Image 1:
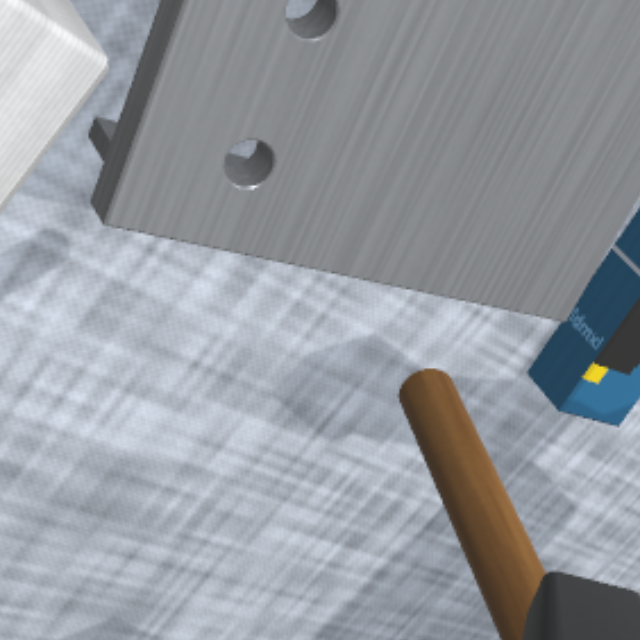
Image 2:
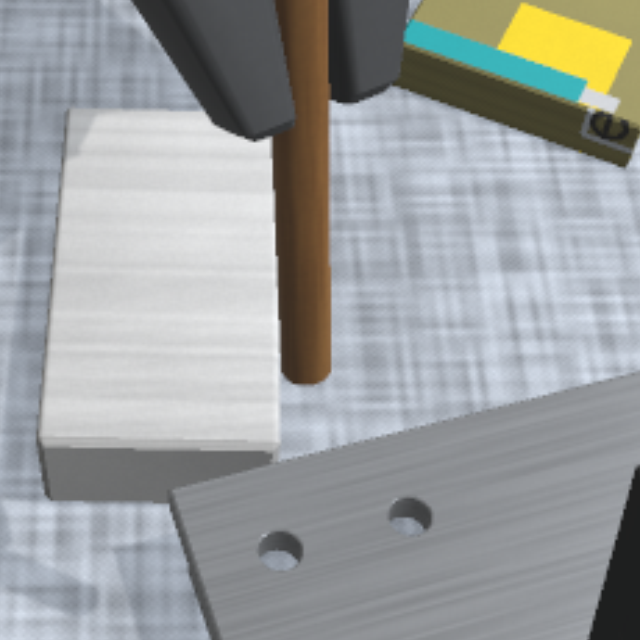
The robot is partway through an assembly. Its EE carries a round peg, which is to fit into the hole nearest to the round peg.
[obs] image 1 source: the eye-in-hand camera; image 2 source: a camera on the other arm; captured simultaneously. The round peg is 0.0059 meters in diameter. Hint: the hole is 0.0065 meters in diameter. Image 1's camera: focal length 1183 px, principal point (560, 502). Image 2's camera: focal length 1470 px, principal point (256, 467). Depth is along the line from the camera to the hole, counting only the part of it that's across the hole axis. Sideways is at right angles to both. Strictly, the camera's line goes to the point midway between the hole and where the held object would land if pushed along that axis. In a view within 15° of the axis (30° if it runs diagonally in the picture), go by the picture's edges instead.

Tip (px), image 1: (426, 392)
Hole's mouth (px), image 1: (249, 164)
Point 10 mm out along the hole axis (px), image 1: (279, 205)
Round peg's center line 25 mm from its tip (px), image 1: (500, 555)
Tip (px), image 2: (306, 368)
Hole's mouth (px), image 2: (280, 550)
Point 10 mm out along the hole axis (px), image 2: (284, 516)
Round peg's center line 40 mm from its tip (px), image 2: (298, 72)
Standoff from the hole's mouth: 47.4 mm
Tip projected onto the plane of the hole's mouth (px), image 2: (282, 558)
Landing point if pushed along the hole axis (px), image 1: (259, 167)
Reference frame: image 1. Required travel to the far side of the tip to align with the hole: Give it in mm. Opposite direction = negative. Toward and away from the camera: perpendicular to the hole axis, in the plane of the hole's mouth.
-1.1
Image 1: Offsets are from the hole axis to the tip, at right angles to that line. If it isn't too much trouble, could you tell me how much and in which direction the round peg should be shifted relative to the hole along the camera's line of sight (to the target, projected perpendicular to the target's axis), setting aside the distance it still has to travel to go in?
1.1 mm toward the camera
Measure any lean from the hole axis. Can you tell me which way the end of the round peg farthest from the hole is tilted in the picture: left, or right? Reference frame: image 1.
Left
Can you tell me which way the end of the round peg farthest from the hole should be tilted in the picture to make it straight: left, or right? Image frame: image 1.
Right
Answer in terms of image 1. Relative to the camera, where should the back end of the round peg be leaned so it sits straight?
Away from the camera
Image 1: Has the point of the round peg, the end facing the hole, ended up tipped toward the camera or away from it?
Away from it
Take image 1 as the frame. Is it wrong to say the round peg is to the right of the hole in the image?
No
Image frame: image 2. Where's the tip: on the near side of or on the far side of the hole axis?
Near side
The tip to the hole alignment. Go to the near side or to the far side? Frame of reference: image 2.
Far side
